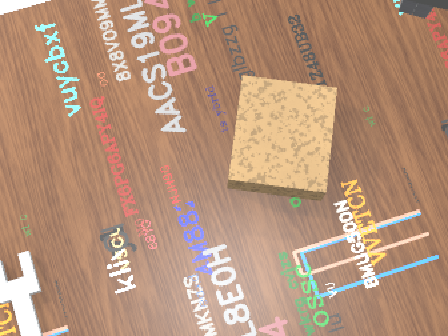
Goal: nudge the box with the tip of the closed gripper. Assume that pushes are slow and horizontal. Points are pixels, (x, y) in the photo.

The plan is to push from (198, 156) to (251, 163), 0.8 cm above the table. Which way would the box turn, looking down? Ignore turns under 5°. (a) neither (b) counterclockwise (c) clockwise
b
